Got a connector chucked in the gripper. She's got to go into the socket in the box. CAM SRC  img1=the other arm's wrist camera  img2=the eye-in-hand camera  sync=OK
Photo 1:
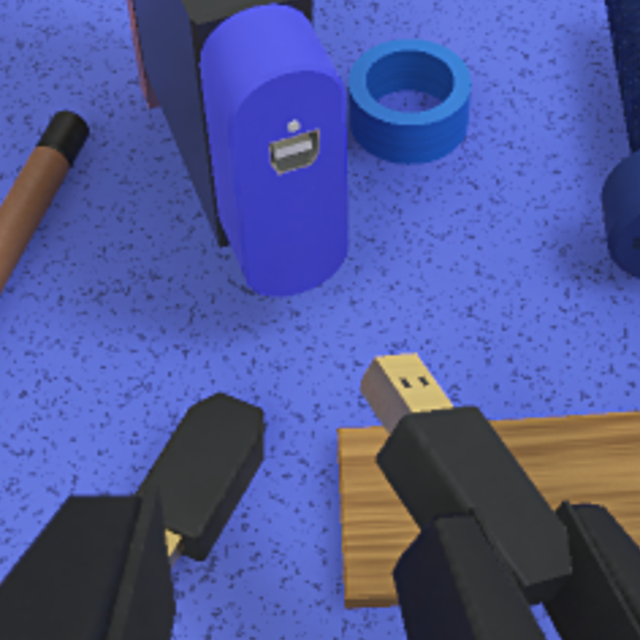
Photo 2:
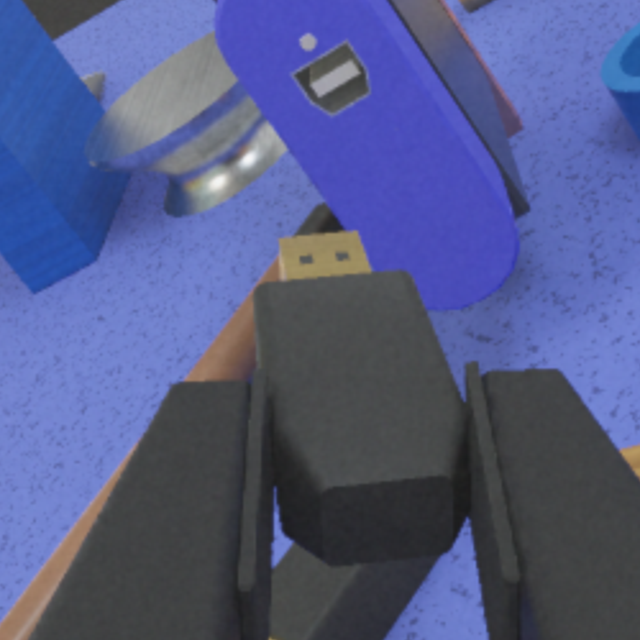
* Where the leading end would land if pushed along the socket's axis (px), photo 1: (278, 155)
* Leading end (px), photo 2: (319, 266)
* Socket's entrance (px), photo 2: (335, 81)
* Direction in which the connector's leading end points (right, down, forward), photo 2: [-0.11, -0.26, 0.96]
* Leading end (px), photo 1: (383, 370)
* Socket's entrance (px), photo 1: (294, 152)
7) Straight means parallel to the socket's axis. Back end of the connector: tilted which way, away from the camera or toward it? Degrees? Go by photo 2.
Toward the camera, 4°
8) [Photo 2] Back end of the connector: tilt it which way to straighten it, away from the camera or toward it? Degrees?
Away from the camera, 4°
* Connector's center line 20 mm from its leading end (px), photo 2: (346, 367)
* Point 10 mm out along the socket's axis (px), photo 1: (315, 194)
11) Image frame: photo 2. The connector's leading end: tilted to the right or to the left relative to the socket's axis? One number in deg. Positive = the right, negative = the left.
-6
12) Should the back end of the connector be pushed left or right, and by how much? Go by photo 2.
Left, 6°
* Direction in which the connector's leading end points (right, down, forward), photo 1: [-0.49, -0.63, 0.61]
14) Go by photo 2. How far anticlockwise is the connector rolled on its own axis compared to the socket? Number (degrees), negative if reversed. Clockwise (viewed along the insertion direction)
-30
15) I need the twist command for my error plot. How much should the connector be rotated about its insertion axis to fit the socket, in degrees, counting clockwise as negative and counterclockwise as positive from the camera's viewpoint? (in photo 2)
30°
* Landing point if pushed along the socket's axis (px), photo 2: (314, 88)
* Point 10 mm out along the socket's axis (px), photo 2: (337, 111)
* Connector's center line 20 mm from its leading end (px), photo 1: (454, 473)
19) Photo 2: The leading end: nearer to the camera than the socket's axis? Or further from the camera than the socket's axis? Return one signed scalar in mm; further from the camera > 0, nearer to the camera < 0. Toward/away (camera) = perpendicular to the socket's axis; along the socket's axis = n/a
+0.9
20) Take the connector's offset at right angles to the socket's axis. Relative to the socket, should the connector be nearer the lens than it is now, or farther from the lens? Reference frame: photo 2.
Nearer
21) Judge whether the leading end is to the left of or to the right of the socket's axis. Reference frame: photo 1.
Left
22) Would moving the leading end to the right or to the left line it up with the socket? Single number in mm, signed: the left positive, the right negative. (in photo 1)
-2.6
